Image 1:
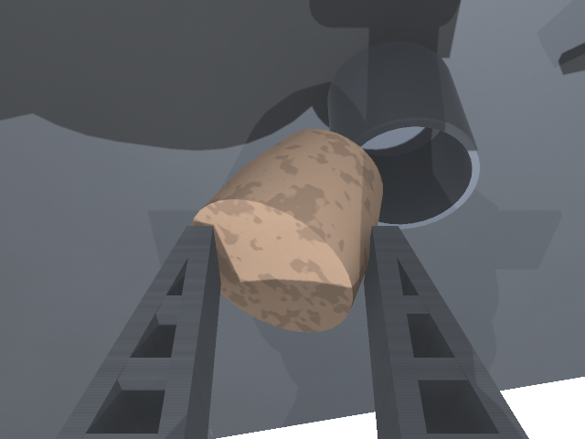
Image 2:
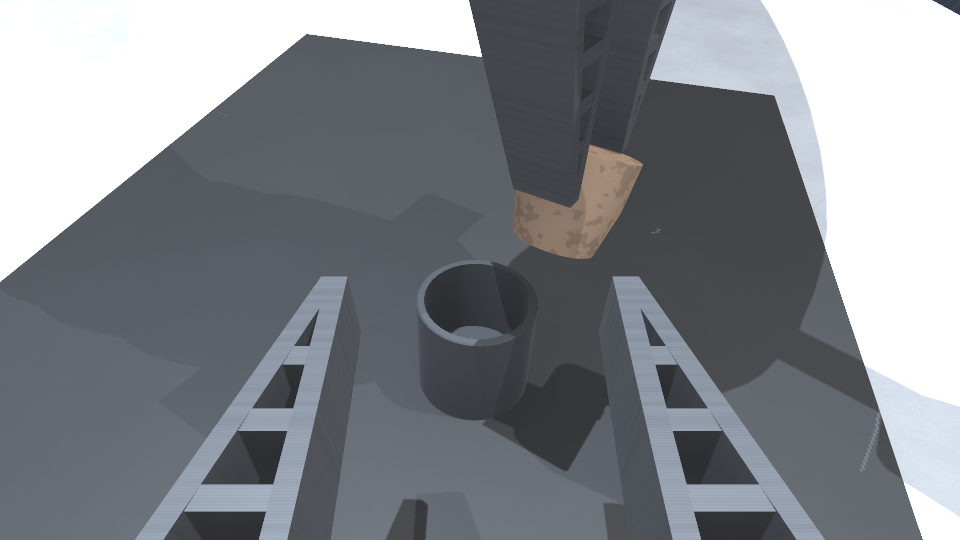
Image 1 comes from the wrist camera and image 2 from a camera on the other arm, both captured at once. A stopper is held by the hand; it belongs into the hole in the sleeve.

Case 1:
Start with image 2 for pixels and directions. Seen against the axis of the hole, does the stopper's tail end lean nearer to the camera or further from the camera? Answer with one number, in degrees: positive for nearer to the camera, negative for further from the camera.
-22
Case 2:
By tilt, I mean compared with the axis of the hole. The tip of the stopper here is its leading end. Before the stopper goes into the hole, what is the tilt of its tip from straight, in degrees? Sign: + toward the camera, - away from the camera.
+22°
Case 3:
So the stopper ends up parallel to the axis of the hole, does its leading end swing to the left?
No
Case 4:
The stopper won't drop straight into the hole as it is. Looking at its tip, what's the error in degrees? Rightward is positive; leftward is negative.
-11°
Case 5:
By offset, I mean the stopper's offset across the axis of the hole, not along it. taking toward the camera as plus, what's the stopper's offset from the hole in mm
-11.9 mm
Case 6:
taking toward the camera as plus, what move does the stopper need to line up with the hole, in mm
+11.9 mm
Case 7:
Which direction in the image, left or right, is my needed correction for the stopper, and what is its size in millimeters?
Left, 18.4 mm
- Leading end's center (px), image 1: (327, 178)
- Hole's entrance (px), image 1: (406, 179)
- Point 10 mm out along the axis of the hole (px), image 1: (413, 210)
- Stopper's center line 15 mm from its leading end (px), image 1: (295, 227)
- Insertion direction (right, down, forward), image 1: [0.00, -0.70, 0.71]
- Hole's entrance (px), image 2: (477, 298)
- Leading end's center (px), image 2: (552, 241)
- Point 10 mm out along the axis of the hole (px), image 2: (479, 271)
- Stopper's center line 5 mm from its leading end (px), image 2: (558, 224)
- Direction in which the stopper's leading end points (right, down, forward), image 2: [-0.27, 0.90, 0.34]
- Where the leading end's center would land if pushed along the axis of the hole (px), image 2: (547, 276)
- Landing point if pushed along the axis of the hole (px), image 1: (325, 138)
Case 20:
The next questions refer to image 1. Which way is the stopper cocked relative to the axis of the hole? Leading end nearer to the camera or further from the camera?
Further
